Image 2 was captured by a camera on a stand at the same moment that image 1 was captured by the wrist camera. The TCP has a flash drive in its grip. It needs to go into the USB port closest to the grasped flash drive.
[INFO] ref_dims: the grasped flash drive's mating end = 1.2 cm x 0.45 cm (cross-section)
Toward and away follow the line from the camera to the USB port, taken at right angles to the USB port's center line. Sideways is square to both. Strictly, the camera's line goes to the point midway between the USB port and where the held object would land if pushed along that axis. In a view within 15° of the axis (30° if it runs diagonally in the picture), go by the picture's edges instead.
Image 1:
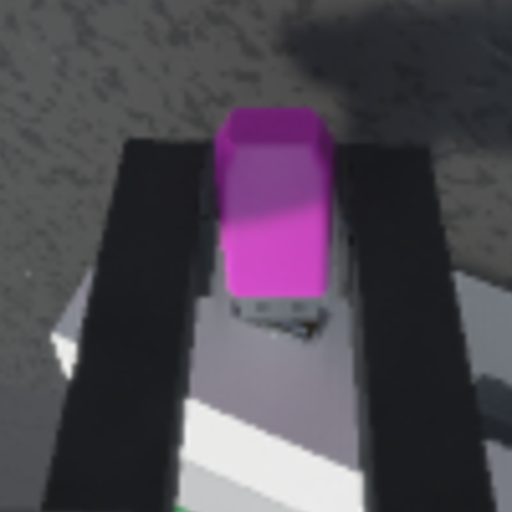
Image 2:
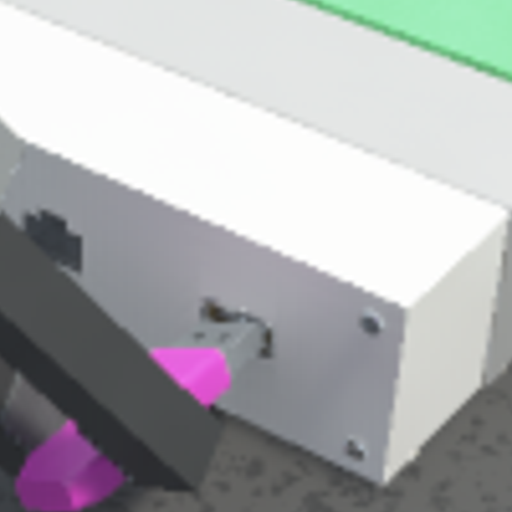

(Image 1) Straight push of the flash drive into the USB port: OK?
Not yet. Turn the flash drive 24° clockwise, as seen from its rear end. Then guide it straight in.
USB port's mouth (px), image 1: (279, 312)
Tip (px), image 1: (280, 307)
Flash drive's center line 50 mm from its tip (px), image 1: (274, 143)
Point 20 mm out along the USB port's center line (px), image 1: (281, 254)
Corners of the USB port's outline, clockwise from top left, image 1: (250, 283), (323, 315), (309, 342), (235, 310)
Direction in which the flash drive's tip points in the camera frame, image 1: [0.00, 0.57, 0.82]
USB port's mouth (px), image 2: (238, 327)
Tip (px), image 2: (233, 332)
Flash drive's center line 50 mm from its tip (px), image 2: (59, 483)
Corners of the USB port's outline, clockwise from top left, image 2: (207, 301), (271, 330), (269, 354), (205, 325)
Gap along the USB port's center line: 1.5 mm
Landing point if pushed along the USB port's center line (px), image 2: (238, 328)
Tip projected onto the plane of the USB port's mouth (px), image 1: (279, 312)
